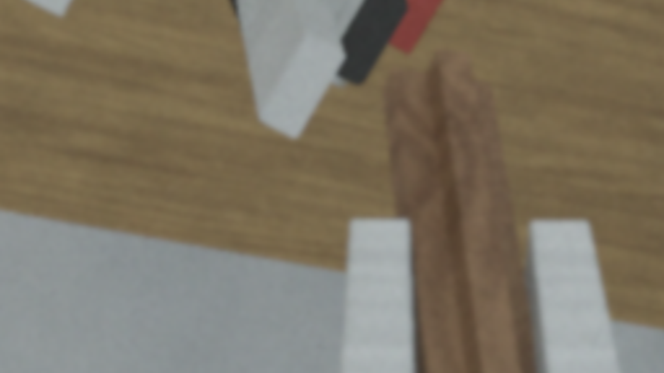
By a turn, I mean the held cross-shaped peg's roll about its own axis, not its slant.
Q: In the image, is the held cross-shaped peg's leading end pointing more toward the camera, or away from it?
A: away

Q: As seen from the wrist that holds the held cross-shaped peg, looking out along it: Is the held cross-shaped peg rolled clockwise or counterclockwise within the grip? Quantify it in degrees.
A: 15.6° clockwise

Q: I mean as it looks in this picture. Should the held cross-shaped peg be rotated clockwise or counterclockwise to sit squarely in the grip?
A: counterclockwise

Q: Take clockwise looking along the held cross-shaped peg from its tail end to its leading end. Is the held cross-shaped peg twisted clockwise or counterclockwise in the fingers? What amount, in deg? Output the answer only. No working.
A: 15.6° clockwise
